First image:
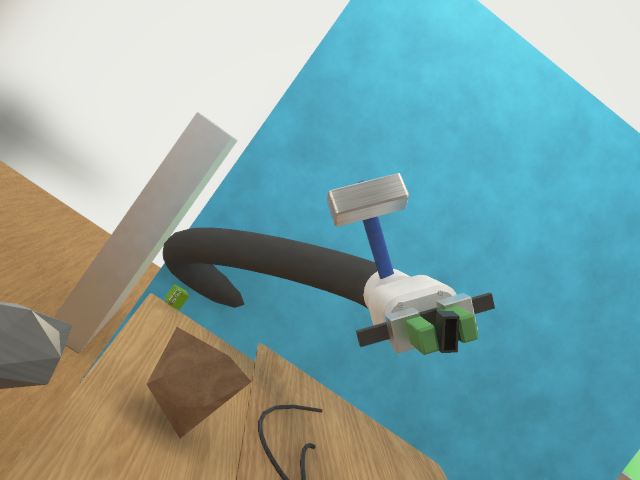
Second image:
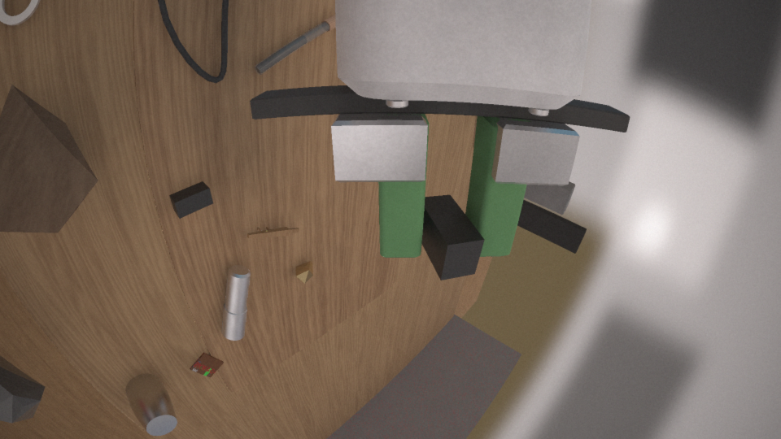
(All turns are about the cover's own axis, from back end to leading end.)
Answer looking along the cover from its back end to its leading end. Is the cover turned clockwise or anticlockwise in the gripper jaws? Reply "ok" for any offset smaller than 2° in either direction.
anticlockwise
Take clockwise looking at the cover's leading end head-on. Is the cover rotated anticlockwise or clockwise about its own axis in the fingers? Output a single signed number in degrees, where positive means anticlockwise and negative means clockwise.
-14
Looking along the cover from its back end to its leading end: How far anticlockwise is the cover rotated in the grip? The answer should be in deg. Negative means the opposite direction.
14
